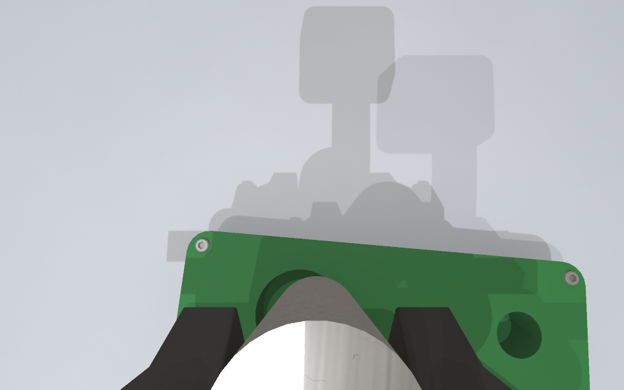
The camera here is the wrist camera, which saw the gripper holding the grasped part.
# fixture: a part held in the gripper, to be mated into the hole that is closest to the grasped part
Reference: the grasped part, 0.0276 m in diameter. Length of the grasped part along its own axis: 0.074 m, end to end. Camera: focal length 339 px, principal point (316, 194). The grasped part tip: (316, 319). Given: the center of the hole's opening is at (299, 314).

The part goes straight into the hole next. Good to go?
No. Move the part 6 mm left. Then slide it straight in.
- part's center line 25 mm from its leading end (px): (316, 338)
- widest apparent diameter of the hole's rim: 93 px
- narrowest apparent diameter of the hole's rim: 88 px
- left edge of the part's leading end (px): (274, 319)
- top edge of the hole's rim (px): (300, 269)
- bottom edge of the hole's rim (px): (299, 362)
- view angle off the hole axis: 10.4°
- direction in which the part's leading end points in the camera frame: [0.00, 0.16, 0.99]
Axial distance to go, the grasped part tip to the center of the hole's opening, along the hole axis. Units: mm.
Unclear when looking along the axis: about 3 to 17 mm. A look from the side would settle it.
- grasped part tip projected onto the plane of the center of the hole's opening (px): (316, 315)
